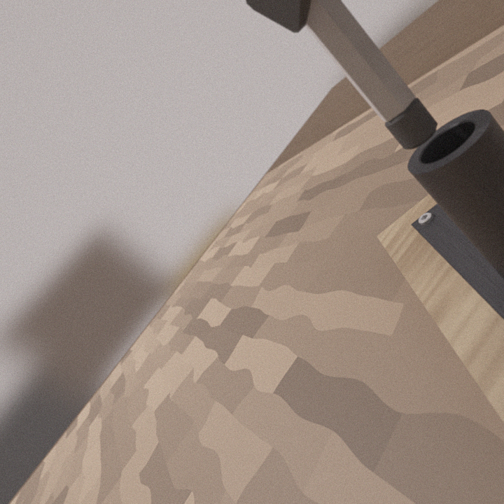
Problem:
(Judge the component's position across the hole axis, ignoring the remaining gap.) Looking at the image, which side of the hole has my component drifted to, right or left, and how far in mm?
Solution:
Left, 3 mm
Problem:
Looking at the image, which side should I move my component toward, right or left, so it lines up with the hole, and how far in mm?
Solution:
Right, 3 mm
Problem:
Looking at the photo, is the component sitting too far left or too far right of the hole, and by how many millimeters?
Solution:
Too far left, 3 mm
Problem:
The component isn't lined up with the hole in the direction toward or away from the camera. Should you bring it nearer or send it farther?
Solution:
Nearer
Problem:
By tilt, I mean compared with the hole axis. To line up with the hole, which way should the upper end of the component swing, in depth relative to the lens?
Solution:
Toward the lens
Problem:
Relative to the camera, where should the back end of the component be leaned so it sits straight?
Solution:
Toward the camera
